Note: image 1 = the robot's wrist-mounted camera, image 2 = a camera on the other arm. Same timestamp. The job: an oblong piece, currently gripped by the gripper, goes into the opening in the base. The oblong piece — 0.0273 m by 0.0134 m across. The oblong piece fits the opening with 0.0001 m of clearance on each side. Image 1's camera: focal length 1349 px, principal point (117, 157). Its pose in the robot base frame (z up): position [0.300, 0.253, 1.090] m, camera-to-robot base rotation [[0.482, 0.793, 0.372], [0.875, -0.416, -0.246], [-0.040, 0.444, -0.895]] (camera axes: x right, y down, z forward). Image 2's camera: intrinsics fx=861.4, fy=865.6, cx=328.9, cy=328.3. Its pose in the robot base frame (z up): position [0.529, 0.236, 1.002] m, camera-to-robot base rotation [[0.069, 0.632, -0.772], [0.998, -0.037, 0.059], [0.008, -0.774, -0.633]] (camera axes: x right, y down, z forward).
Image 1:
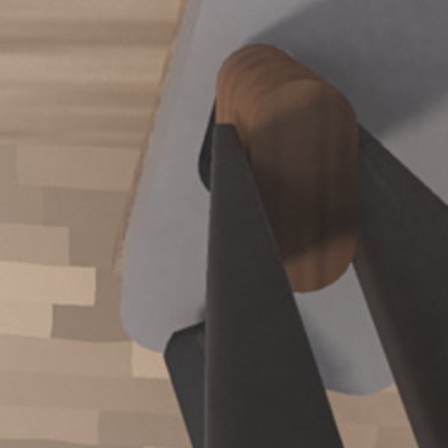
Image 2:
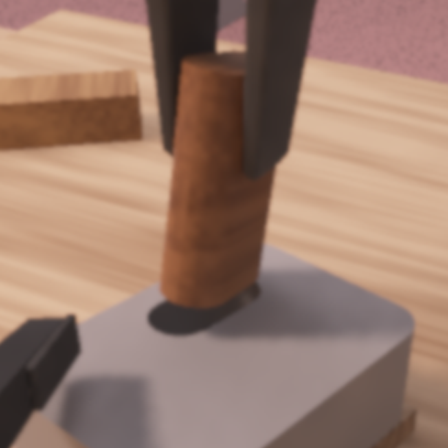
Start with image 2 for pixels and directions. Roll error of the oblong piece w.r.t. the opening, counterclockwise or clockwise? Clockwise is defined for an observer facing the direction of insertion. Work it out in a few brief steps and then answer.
Across its tip, its midline runs from (183, 271) to (240, 291)
Matched to the opening, that would run from (188, 269) to (235, 294)
So it's rolled about 14° counterclockwise
Final answer: counterclockwise
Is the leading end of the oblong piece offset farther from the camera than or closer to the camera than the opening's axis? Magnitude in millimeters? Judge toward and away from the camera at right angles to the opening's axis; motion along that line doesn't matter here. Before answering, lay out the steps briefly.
Image 2: tip at (211, 281), opening at (205, 303)
Image 1: tip at (258, 130), opening at (250, 125)
Let g be the gap along the axis, d the offset away from image 2's camera, and s the offset to the right in image 2
s ≈ 1.2 mm
In image 2 it looks 4.4 mm out along the axis: 0.83 g + 0.55 d = 4.4
In image 1 it looks 0.9 mm out along the axis: 0.34 g - 0.89 d - 0.29 s = 0.9
Solving: g = 5.0 mm, d = 0.5 mm
Final answer: farther, 0.5 mm
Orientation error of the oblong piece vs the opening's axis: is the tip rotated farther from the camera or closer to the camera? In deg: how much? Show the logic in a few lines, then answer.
If it were straight, the oblong piece would be seen about 58° from end-on
It's seen about 66° from end-on
Its back end leans 66 - 58 = 8° farther from the camera, so its tip points closer to the camera
Final answer: closer, 8 degrees
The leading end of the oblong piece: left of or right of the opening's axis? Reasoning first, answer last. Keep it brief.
Tip at (211, 281), opening at (205, 303)
Gap along the axis ≈ 4.9 mm
Pushed straight in, it lands at (211, 301)
Its miss has a component of 5.8 px right
Scale that way ≈ 4.87 px/mm
Offset = 5.8 / 4.87 = 1.2 mm
Final answer: right
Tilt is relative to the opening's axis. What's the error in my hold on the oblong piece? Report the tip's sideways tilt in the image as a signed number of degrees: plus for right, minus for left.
-8°
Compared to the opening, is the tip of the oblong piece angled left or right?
Left.
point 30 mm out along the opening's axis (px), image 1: (266, 197)
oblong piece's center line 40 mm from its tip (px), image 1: (298, 181)
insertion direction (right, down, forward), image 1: [0.02, -0.36, 0.93]
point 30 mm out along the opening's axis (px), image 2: (203, 168)
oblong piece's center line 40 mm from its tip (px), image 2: (237, 84)
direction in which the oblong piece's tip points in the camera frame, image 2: [-0.18, 0.88, 0.44]
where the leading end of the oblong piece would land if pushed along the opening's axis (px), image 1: (255, 119)
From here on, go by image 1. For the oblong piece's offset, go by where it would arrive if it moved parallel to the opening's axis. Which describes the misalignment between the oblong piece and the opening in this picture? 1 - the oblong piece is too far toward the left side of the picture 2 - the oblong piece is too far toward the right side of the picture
2
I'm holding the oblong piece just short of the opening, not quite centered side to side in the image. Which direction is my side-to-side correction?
Leftward.
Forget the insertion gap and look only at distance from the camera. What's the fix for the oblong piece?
Move it away from the camera.
